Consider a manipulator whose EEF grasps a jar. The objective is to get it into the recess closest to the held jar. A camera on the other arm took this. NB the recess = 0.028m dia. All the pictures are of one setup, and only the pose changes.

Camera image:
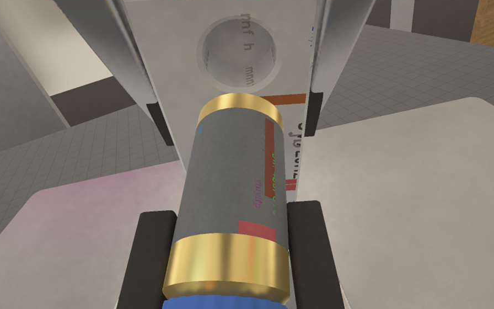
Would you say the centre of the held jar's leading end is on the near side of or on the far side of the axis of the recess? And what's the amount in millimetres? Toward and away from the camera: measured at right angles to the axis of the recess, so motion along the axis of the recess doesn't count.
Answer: far side, 2.5 mm

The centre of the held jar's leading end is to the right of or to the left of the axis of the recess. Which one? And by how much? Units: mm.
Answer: 0.0 mm
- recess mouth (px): (239, 59)
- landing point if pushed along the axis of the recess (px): (239, 65)

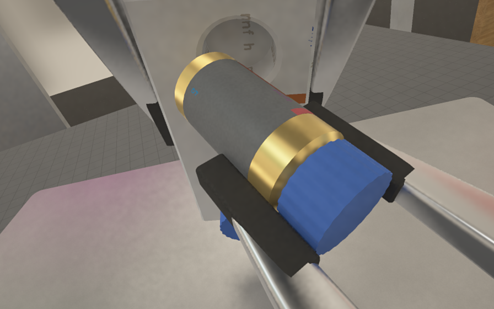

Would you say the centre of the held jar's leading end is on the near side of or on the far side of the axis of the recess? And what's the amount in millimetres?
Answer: far side, 2.4 mm

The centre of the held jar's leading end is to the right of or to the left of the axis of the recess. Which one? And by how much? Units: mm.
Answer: left, 11.1 mm
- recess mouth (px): (239, 59)
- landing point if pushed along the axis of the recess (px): (209, 62)

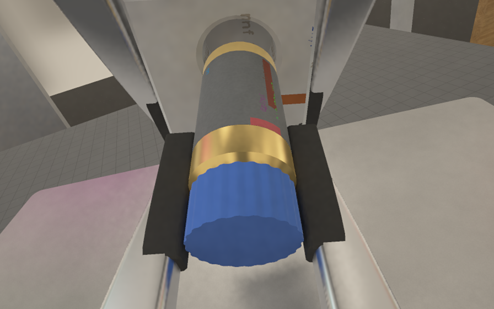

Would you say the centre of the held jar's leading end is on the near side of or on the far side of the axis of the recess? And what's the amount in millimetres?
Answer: 0.0 mm

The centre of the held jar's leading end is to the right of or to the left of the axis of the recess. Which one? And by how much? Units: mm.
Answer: 0.0 mm
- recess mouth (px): (239, 59)
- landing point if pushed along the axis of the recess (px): (239, 59)

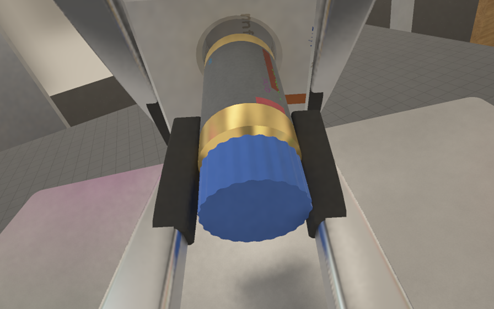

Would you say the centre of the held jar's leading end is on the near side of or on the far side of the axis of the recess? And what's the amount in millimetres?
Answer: far side, 0.2 mm

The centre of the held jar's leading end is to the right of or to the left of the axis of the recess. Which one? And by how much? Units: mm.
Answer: 0.0 mm
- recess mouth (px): (239, 59)
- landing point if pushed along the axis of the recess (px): (239, 59)

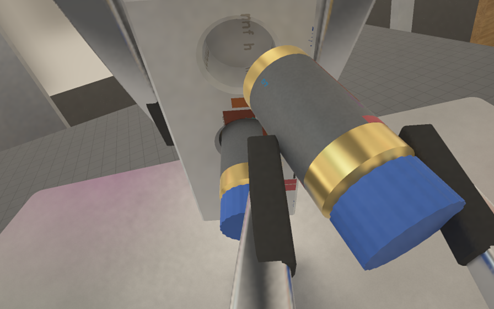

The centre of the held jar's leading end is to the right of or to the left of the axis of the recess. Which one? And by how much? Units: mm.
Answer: right, 11.8 mm
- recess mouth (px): (239, 59)
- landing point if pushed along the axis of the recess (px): (271, 56)

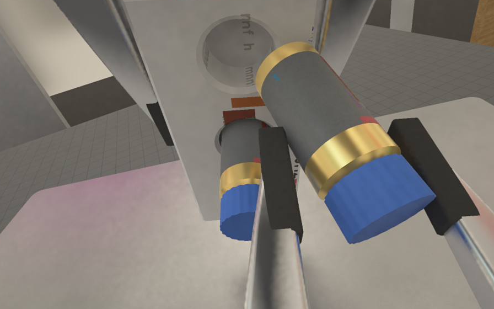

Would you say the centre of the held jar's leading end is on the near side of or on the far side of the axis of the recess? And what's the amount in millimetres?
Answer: far side, 4.1 mm

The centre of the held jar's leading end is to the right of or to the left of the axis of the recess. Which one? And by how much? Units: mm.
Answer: right, 16.1 mm
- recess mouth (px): (239, 59)
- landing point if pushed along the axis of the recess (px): (283, 62)

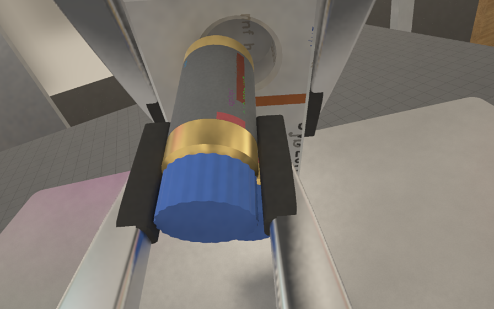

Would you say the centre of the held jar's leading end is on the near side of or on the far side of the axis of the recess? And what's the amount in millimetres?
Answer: far side, 1.4 mm

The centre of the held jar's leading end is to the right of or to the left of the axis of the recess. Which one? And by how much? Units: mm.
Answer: left, 7.4 mm
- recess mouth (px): (239, 59)
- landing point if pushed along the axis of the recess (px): (219, 61)

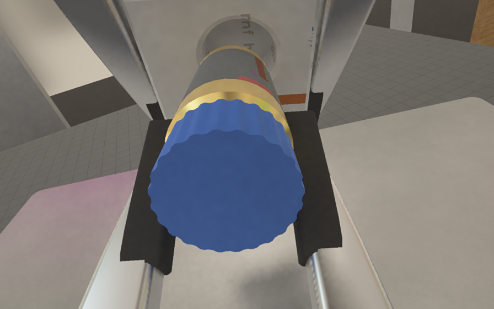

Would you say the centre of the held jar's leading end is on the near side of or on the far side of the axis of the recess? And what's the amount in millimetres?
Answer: far side, 1.6 mm

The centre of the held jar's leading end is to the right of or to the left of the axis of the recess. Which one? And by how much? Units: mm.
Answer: left, 2.3 mm
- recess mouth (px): (239, 59)
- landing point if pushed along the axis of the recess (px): (233, 63)
